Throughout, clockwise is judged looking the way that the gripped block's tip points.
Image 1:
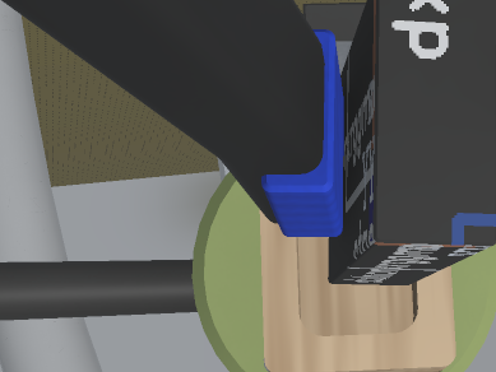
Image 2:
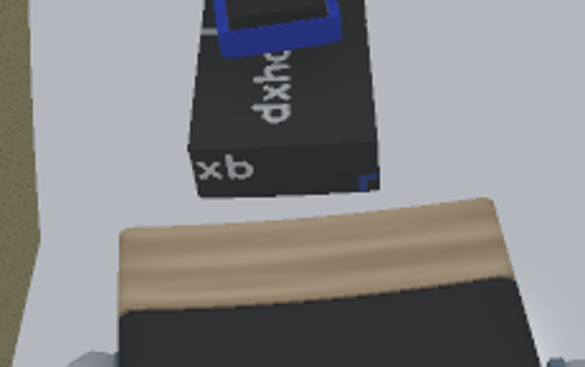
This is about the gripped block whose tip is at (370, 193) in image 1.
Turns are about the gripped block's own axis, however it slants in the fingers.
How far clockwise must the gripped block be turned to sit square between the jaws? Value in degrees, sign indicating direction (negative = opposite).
-1
